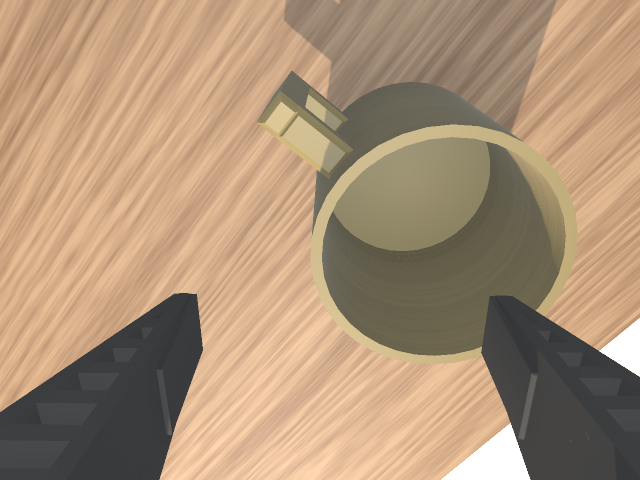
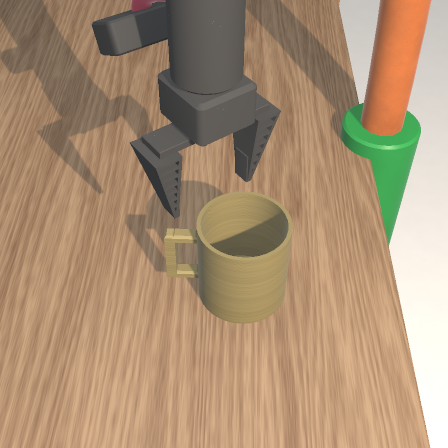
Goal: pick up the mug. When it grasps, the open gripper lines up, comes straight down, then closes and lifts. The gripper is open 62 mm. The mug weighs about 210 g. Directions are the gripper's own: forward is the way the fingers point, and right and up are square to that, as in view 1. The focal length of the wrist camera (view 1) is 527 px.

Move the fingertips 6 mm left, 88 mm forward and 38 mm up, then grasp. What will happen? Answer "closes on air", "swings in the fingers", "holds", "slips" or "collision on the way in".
collision on the way in
